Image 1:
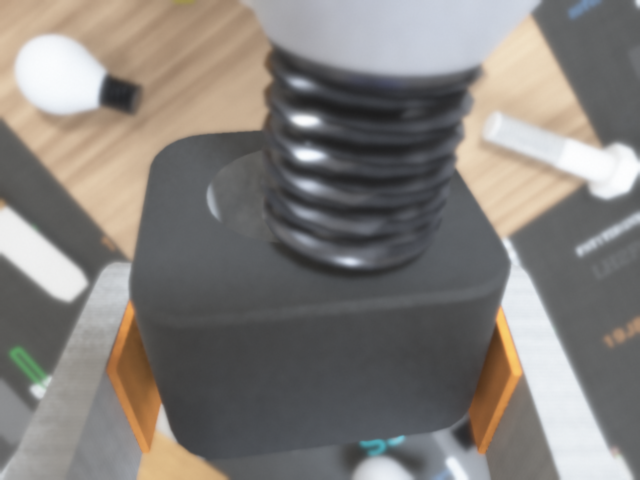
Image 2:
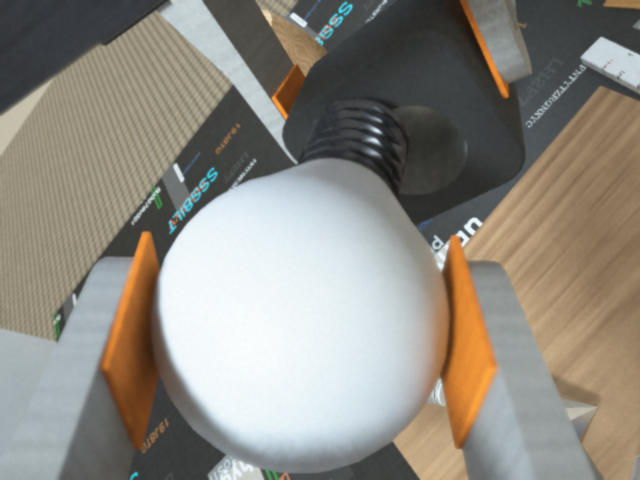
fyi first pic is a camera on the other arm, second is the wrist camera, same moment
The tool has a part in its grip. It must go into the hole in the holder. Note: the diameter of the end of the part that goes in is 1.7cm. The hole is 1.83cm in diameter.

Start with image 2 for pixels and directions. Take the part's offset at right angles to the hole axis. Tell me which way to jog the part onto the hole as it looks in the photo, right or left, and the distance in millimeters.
Right, 9.2 millimeters
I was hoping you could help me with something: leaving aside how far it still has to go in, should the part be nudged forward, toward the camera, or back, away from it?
back
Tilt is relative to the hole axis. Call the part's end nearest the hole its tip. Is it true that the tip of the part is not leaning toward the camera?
No
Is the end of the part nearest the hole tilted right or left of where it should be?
right
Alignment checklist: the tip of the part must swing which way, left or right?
left
